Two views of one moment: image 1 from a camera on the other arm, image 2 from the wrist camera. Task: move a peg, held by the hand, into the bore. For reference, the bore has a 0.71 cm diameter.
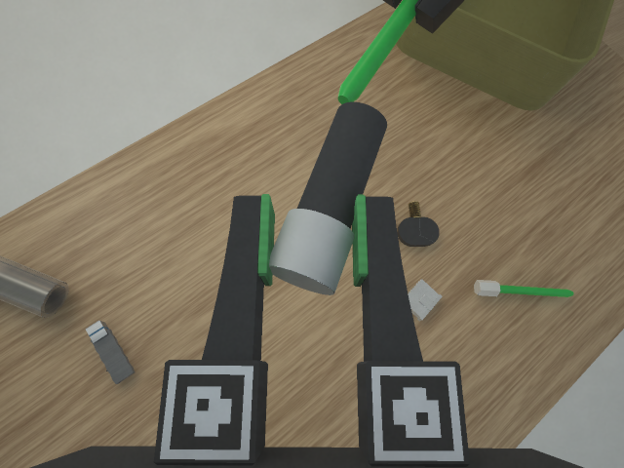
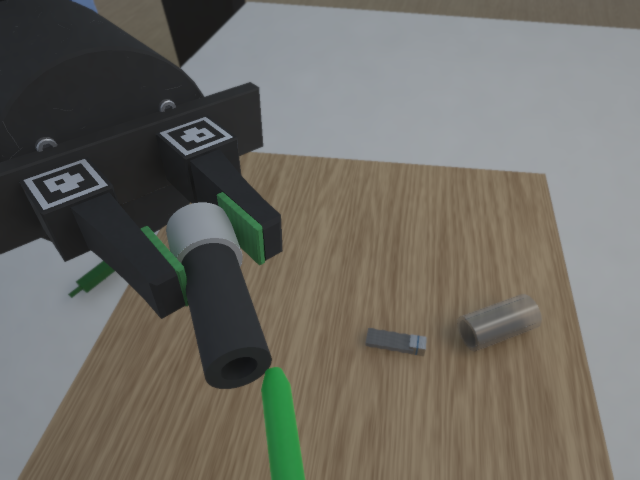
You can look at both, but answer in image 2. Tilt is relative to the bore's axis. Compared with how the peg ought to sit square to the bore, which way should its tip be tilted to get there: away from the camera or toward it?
Away from the camera
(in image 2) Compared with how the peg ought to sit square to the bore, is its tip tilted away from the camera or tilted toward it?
Toward it
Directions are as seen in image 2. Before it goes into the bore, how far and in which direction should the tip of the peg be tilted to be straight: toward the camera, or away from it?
5° away from the camera
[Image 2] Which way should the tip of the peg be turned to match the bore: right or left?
Left
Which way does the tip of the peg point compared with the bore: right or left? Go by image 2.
Right
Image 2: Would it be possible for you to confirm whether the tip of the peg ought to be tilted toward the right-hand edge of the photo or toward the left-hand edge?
It ought to be tilted toward the left-hand edge.
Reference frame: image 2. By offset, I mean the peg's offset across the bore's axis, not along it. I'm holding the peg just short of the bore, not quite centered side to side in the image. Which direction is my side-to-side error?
Rightward.
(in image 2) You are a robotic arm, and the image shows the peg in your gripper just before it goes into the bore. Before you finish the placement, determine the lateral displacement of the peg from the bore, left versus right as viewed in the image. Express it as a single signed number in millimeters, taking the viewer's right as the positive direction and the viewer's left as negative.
+6.0 mm
